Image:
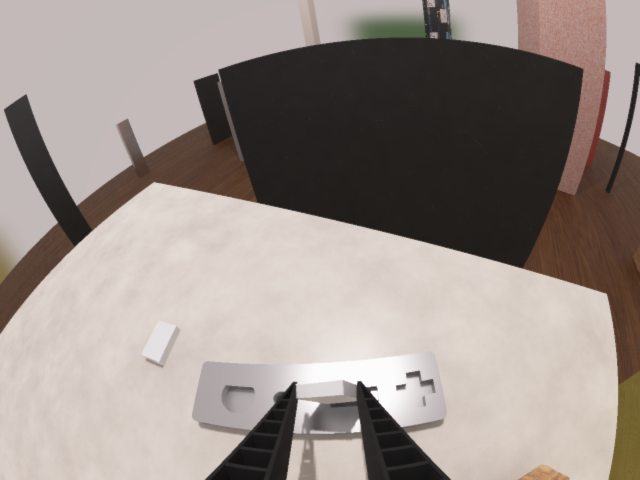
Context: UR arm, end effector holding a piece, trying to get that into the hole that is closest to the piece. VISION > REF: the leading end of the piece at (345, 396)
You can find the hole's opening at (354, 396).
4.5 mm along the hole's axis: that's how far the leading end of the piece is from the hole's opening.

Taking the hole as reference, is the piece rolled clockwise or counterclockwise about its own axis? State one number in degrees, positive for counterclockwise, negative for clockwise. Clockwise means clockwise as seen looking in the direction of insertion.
0

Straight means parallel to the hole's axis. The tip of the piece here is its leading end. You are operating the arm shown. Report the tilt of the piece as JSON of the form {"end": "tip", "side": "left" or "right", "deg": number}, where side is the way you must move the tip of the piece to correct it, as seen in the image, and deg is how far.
{"end": "tip", "side": "left", "deg": 17}

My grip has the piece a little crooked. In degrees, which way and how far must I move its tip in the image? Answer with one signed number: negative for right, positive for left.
17°

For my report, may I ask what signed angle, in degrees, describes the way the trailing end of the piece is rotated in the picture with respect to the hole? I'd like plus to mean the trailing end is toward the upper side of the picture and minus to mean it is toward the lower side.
-7°

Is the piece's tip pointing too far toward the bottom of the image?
No
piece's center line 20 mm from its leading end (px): (334, 393)
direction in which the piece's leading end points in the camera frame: [0.42, 0.59, 0.69]
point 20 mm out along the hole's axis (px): (353, 389)
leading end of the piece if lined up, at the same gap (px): (354, 395)
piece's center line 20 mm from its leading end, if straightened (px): (343, 388)
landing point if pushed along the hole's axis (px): (346, 397)
